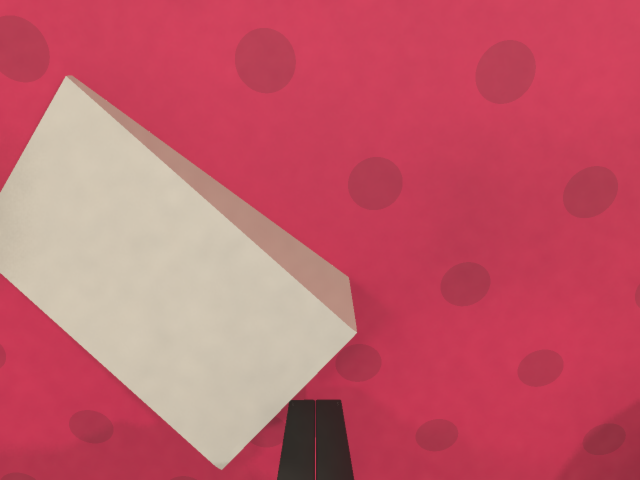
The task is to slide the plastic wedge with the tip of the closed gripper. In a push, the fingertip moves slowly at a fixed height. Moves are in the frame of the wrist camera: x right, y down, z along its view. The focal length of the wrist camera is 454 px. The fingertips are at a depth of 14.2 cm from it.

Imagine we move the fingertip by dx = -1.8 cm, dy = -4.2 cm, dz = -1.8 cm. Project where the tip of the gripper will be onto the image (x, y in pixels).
(249, 284)

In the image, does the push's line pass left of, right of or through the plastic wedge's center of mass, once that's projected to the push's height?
Right of it

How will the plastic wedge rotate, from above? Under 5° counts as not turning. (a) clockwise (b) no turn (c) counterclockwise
c

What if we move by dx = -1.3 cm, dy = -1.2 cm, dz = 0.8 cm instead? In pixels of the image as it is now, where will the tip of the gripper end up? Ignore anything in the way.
(276, 368)

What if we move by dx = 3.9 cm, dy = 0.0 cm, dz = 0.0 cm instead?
(441, 412)

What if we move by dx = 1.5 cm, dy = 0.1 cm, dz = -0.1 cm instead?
(364, 418)

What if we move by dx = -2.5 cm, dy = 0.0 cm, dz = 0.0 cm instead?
(234, 412)

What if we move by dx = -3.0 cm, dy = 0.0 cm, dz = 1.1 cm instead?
(227, 400)
